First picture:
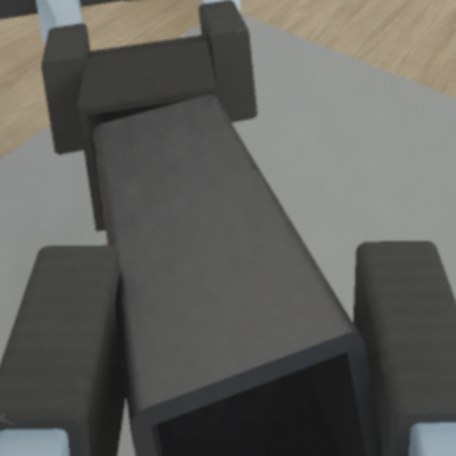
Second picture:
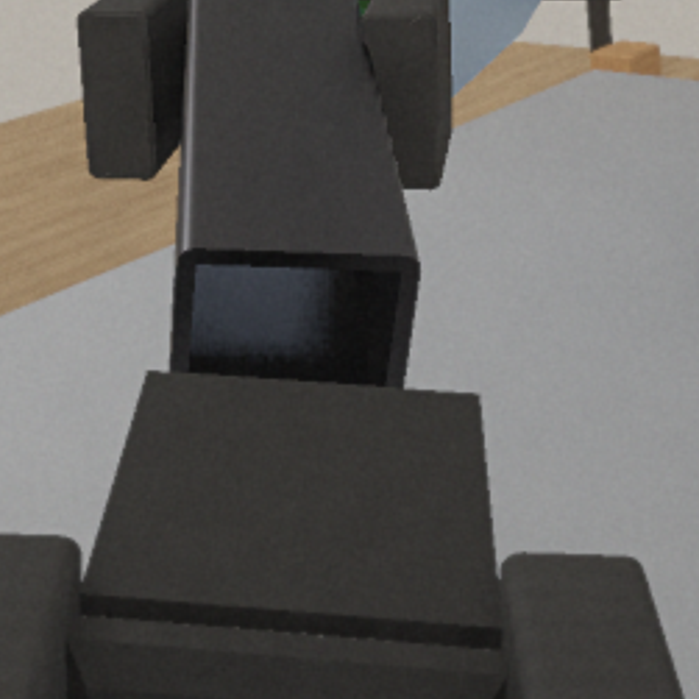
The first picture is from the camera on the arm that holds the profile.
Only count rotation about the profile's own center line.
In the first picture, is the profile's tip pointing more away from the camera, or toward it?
Away
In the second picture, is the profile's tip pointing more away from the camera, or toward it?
Toward
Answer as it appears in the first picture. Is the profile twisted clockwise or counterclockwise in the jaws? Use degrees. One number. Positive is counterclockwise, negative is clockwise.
10
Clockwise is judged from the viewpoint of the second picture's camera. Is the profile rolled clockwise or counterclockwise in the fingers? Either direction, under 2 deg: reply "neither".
Clockwise
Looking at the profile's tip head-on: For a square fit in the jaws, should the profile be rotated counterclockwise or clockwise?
Counterclockwise
